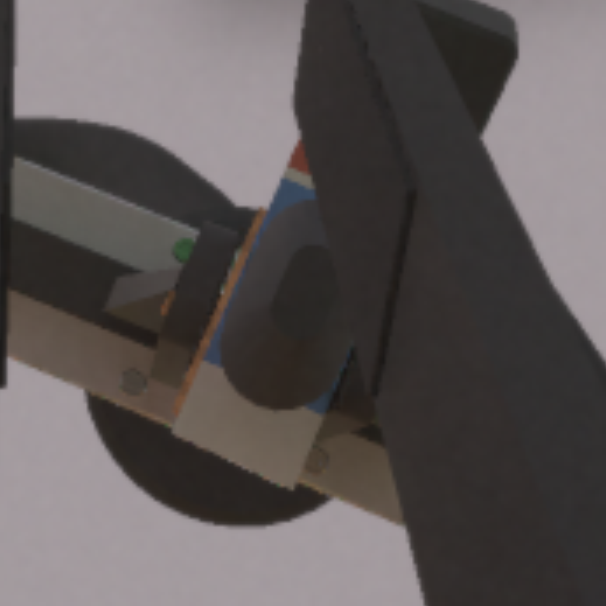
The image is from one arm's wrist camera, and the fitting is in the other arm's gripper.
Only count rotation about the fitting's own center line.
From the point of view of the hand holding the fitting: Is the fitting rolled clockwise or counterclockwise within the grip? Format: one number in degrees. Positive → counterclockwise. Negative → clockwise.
2.3

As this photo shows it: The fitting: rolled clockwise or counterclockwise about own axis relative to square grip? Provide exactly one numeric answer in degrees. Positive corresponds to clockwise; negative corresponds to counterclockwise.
2.3
